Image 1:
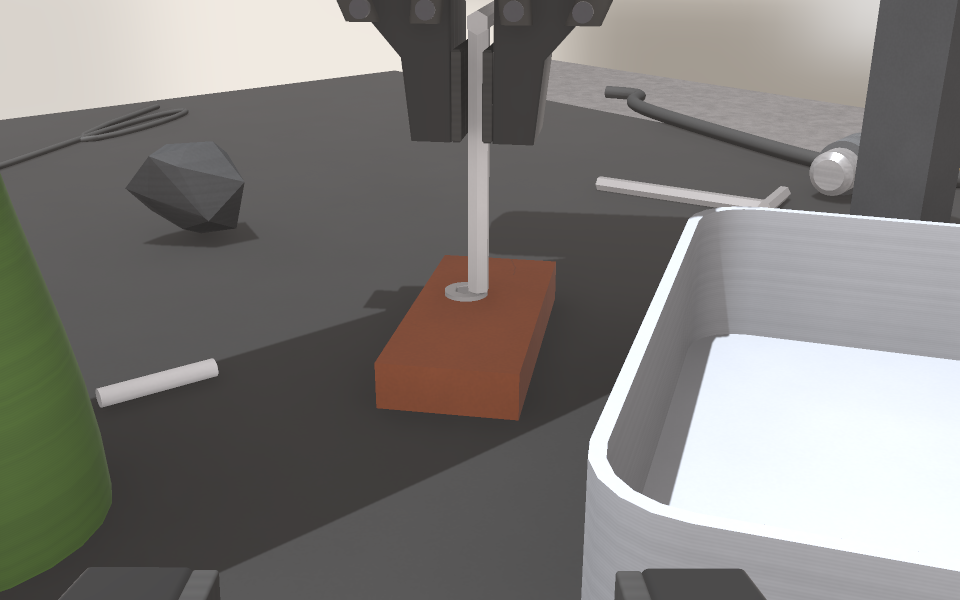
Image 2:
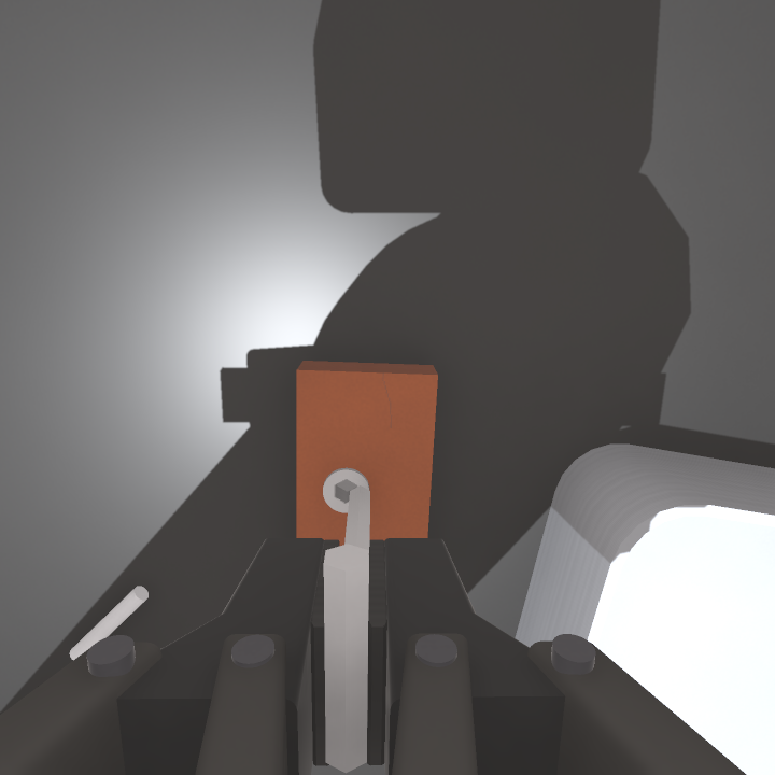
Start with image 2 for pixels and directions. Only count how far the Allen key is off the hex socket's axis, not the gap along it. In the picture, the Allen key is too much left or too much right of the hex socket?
Too much right

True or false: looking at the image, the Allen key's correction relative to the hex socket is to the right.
False

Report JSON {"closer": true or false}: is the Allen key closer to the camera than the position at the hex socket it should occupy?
{"closer": false}

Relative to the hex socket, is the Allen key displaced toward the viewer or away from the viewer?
Away from the viewer
